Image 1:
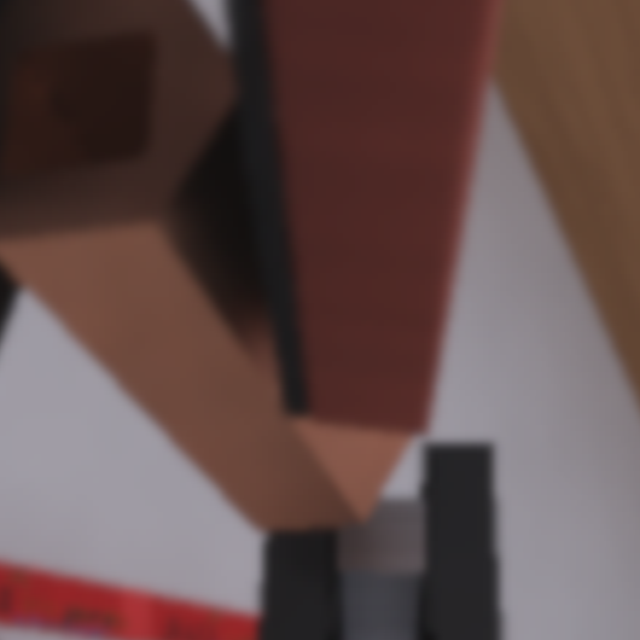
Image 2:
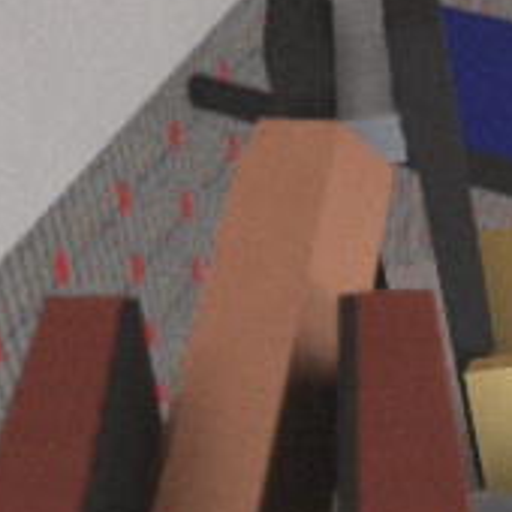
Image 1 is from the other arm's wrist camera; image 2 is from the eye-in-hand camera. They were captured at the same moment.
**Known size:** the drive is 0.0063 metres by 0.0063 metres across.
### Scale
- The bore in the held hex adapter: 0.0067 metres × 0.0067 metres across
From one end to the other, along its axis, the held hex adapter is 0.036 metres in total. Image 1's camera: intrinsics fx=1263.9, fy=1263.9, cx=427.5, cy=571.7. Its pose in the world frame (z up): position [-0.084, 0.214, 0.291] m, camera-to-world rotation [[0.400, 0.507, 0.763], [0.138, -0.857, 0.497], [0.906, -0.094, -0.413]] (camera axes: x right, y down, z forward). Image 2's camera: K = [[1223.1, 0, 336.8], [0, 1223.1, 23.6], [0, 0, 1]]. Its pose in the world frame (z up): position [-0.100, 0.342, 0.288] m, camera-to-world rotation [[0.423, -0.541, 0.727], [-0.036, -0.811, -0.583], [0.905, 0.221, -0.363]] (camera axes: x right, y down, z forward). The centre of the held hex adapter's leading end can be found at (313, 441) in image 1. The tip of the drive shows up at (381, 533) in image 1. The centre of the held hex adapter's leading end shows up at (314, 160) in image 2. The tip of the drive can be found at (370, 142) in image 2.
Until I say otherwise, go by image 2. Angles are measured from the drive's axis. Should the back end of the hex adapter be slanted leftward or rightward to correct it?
It should be slanted rightward.
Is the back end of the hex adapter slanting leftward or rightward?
It slants leftward.
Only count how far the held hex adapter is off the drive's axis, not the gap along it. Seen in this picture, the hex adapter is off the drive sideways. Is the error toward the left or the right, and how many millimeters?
Toward the left, 5.4 mm
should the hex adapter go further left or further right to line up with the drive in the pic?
further right
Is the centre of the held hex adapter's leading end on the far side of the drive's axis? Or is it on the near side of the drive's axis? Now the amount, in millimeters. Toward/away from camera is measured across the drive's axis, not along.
near side, 3.1 mm
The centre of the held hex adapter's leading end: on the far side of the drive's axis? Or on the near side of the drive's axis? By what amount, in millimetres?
near side, 3.1 mm
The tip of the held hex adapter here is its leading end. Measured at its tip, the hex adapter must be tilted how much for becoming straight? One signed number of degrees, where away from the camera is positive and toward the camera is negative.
+13°
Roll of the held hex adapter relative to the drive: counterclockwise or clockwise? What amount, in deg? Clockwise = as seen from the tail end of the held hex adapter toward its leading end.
clockwise, 1 degree
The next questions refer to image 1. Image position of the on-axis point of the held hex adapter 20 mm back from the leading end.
(213, 295)
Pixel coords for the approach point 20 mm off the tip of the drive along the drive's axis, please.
(383, 357)
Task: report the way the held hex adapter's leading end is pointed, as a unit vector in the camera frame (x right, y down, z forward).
[0.19, 0.31, 0.93]
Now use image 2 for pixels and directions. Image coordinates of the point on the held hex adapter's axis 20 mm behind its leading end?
(269, 357)
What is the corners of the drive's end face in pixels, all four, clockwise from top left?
(333, 123), (397, 113), (406, 160), (344, 170)
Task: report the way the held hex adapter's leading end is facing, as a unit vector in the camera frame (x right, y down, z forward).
[0.18, -0.75, 0.64]
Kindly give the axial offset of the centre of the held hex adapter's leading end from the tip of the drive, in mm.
6.0 mm
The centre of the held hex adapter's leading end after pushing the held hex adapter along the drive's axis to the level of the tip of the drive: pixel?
(314, 119)
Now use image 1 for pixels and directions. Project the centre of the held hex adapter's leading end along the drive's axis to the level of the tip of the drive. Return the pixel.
(316, 488)
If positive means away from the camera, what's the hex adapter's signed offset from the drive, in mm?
+4.2 mm
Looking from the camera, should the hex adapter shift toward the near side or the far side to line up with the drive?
Near side
